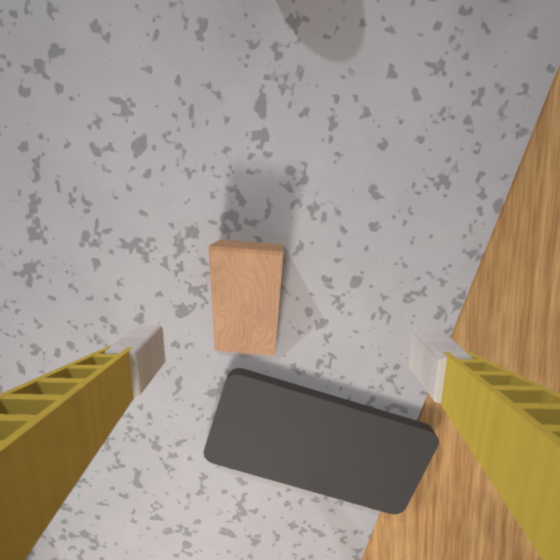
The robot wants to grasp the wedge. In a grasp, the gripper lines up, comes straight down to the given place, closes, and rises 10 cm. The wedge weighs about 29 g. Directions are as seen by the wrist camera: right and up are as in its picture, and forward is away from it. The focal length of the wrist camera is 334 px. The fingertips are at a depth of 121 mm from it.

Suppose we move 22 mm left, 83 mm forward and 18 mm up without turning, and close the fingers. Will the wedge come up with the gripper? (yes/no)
yes

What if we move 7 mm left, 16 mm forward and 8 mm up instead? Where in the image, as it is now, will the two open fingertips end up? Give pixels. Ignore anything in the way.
(160, 317) and (376, 320)

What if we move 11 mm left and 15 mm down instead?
(134, 384) and (378, 388)

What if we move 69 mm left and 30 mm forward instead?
(37, 331) and (231, 334)

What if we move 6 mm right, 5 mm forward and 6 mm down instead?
(185, 357) and (421, 361)

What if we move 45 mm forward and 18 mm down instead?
(195, 362) and (374, 365)

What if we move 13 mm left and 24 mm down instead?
(129, 409) and (374, 414)

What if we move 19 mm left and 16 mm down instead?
(113, 387) and (357, 391)

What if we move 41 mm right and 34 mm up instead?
(276, 252) and (523, 254)
